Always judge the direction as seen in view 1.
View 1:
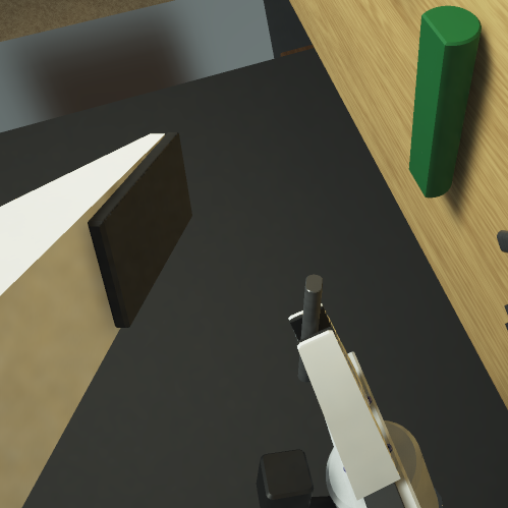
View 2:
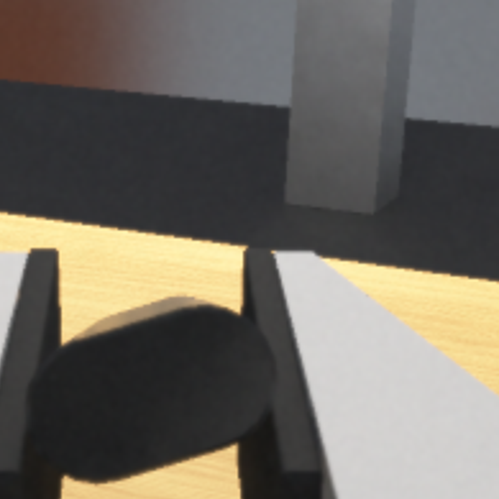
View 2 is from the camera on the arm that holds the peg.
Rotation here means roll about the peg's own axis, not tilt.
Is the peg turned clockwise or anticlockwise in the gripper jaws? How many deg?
clockwise, 17°
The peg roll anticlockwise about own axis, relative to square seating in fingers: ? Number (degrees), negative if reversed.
-17
